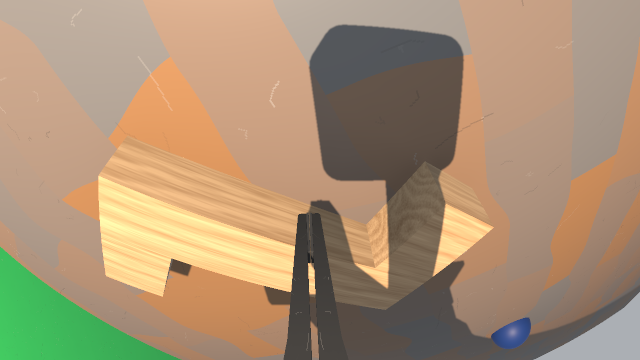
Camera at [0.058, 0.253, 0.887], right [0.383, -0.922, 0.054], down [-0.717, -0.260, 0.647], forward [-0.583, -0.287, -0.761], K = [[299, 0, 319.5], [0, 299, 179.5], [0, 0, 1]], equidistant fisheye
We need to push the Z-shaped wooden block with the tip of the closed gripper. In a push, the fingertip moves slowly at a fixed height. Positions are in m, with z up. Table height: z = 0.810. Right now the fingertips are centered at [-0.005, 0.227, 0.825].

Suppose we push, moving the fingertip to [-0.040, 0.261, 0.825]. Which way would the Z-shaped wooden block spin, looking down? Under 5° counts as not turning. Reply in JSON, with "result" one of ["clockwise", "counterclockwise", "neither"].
{"result": "counterclockwise"}

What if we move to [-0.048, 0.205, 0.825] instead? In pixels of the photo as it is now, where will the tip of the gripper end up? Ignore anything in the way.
[320, 291]

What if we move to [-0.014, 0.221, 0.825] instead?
[317, 238]

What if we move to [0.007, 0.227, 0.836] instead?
[328, 216]
